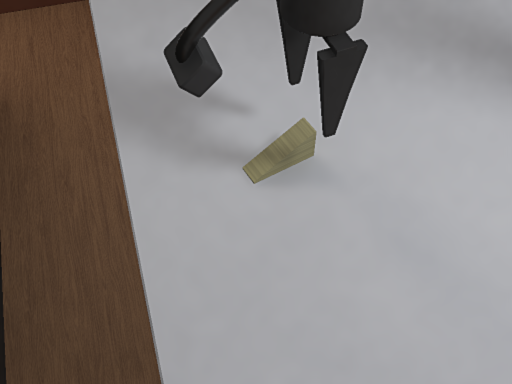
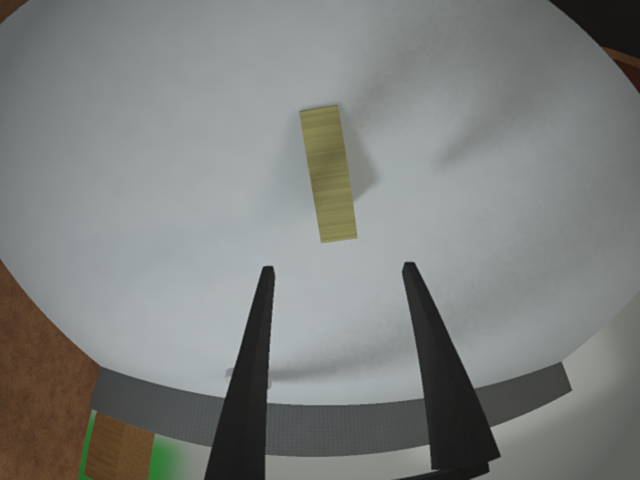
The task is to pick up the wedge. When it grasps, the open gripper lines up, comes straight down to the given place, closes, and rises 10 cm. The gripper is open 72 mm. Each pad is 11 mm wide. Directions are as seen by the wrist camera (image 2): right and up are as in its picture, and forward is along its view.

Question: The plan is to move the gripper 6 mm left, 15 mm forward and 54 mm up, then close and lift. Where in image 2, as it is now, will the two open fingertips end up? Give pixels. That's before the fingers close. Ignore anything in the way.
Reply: [269, 180] and [385, 178]

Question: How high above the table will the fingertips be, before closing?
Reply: 16 mm

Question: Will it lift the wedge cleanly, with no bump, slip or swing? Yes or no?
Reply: Yes
